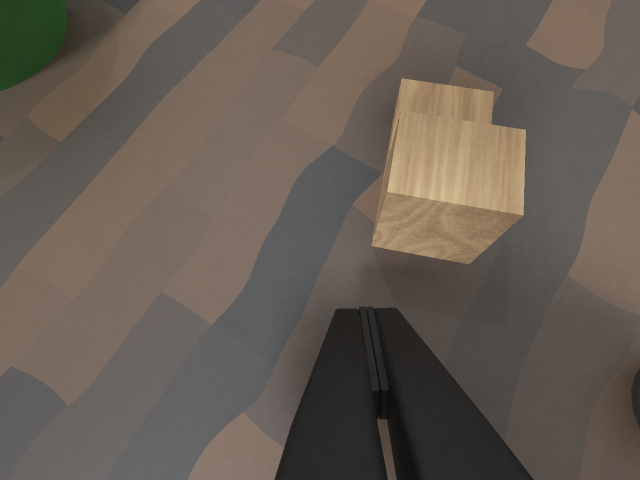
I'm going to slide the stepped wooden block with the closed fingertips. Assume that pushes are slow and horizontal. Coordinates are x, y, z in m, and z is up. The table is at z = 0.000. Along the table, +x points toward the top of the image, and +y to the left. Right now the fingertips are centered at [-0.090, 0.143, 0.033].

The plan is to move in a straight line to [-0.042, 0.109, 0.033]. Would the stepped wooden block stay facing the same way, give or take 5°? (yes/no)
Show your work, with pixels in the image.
The push goes from [365, 319] to [453, 187].
In the image, it goes mostly up.
The center of mass is at [438, 174]. Projected to the push's height, it's at [447, 156].
The push's line passes right of the center of mass.
Pushing up, right of the center of mass, turns it counterclockwise.
Answer: no

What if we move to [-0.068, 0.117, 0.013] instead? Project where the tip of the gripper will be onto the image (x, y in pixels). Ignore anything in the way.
[425, 270]

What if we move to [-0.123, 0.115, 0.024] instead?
[454, 429]

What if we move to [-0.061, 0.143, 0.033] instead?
[362, 235]
